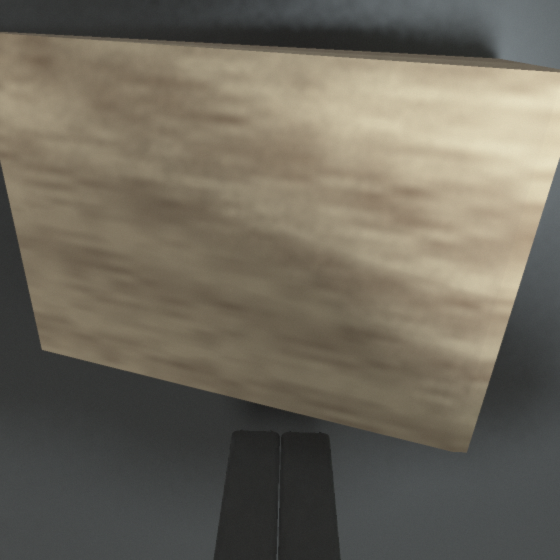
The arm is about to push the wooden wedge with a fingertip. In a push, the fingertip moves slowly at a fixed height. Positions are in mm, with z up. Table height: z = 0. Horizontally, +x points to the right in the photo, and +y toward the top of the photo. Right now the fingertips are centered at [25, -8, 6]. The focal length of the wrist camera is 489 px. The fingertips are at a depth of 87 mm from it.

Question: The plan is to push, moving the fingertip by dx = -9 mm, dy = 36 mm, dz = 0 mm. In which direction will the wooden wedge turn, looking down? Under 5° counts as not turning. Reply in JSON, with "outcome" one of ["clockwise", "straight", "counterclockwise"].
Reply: {"outcome": "clockwise"}

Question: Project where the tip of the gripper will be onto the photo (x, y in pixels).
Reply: [214, 270]
